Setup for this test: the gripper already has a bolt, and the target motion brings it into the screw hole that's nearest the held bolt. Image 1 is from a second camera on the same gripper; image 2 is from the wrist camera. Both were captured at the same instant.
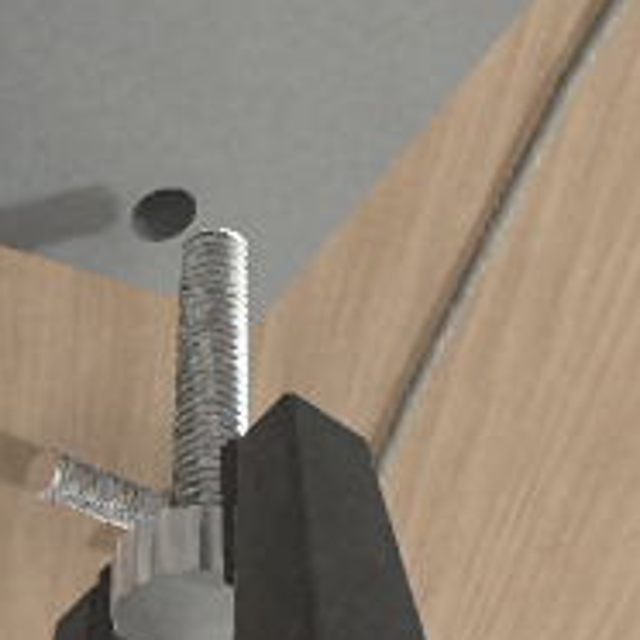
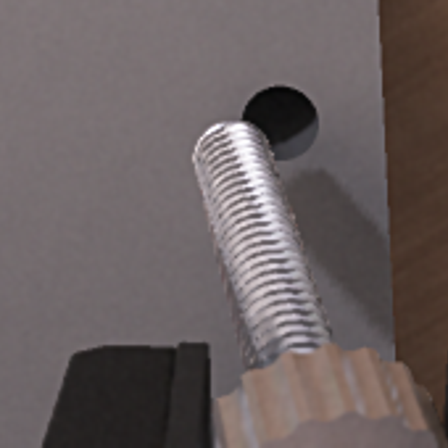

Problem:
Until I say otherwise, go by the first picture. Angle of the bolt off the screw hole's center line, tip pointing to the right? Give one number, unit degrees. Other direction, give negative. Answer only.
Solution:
18
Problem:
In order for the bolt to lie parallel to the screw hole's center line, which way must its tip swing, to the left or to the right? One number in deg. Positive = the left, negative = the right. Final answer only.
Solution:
18
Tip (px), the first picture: [214, 248]
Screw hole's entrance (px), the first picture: [163, 215]
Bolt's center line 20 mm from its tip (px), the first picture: [209, 432]
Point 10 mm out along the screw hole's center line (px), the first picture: [195, 292]
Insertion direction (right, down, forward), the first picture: [-0.28, -0.79, 0.54]
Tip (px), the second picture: [230, 152]
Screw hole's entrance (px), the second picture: [280, 123]
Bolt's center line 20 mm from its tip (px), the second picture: [278, 316]
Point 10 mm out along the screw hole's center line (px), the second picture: [275, 165]
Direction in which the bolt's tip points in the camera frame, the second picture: [-0.20, -0.33, 0.92]
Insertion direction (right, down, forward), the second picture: [0.02, -0.12, 0.99]
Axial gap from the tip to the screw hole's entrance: 0.0078 m
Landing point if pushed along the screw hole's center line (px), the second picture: [237, 120]
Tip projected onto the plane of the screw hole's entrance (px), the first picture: [188, 188]
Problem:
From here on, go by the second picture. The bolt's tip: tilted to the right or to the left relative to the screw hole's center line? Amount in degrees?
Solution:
14° left
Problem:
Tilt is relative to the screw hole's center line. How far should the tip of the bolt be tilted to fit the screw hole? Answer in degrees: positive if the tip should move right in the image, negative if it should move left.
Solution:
+14°
